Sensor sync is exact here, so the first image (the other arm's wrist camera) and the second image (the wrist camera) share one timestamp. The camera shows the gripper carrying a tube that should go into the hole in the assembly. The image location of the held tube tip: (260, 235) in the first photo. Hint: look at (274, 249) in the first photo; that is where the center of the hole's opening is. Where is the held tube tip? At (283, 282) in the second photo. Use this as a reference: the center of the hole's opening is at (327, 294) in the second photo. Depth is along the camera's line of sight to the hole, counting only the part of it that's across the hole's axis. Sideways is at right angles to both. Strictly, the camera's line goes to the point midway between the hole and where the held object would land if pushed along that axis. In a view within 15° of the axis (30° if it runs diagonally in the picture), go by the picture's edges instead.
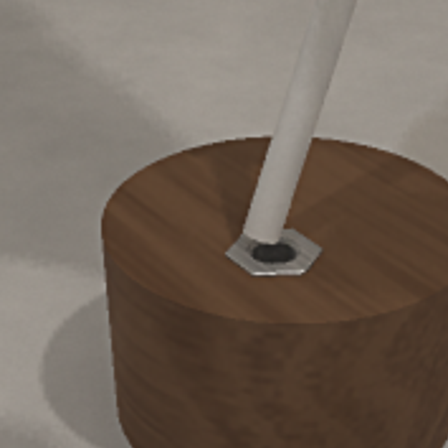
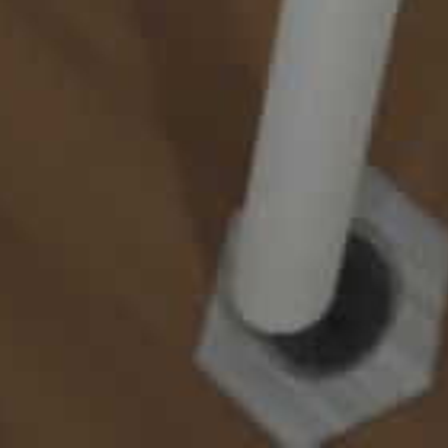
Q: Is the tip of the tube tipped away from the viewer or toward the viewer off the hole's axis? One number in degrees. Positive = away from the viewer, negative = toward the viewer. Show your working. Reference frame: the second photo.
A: Tip at (283, 282)
20 mm back along its center line: (318, 113)
If it were straight, that would be at (246, 180)
The difference has a component of 33.5 px away from the viewer
At about 13.01 px/mm, that's 33.5 / 13.01 = 2.6 mm
Its tail end leans asin(2.6 / 20) = 7° that way, so its tip points toward the viewer
Final answer: -7
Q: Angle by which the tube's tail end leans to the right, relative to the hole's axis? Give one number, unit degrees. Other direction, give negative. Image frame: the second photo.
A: +19
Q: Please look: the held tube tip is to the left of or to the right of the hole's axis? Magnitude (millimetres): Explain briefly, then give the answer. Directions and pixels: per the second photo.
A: Tip at (283, 282), hole at (327, 294)
Gap along the axis ≈ 3.1 mm
Pushed straight in, it lands at (288, 296)
Its miss has a component of 37.8 px to the left
Scale that way ≈ 13.25 px/mm
Offset = 37.8 / 13.25 = 2.9 mm
Final answer: left, 2.9 mm
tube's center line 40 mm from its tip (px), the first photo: (316, 60)
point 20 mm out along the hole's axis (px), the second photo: (295, 195)
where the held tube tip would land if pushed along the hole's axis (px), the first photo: (260, 247)
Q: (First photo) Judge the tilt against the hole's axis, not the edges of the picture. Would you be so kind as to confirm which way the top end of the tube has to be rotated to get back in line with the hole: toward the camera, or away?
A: Toward
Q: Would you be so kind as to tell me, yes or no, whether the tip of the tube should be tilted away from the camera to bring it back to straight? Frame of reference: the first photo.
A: Yes
